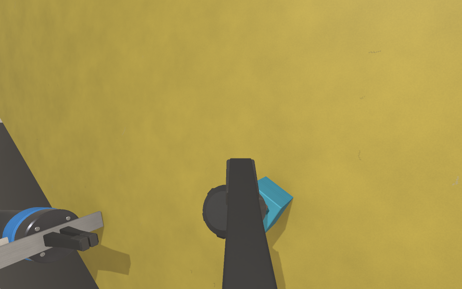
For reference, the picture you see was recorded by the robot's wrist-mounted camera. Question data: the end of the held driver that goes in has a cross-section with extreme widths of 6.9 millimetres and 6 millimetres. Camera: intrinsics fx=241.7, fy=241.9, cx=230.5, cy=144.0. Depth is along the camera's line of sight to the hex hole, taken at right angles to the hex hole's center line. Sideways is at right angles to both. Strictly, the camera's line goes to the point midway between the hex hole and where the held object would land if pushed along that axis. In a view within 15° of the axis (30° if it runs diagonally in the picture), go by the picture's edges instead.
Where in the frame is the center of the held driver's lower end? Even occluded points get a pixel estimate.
(263, 207)

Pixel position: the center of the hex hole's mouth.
(264, 210)

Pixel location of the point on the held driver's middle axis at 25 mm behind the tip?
(256, 207)

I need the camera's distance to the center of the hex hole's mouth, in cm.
19.1 cm

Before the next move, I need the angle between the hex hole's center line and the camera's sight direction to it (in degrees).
30.8

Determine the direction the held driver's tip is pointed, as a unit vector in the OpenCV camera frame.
[0.32, 0.22, 0.92]

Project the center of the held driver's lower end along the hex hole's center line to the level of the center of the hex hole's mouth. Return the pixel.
(264, 206)

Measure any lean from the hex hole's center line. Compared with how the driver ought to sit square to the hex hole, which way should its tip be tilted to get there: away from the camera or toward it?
Toward it

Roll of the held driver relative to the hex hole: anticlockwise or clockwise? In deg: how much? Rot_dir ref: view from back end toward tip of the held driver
Can't tell exactly from this view: somewhere between 10.0° anticlockwise and 41.0° anticlockwise. A closer look or another angle would help.
